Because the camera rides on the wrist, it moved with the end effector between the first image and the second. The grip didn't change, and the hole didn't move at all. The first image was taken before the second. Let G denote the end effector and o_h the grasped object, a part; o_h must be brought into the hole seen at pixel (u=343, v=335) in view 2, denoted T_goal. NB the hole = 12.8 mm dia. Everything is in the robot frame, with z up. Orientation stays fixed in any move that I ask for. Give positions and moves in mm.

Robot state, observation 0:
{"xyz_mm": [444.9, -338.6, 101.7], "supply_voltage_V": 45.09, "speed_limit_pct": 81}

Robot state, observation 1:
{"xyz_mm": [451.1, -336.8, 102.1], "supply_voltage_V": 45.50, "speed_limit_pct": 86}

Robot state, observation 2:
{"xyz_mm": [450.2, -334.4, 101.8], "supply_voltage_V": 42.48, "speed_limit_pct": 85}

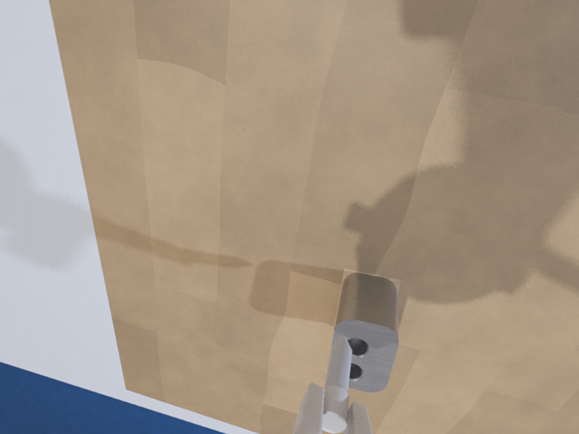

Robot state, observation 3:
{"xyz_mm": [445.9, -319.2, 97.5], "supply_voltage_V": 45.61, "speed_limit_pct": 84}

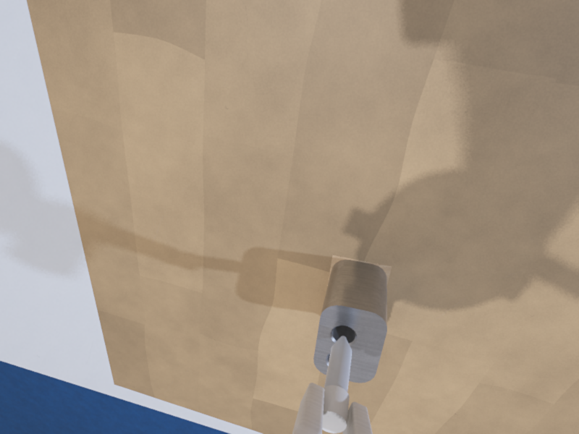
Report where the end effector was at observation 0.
[444.9, -338.6, 101.7]
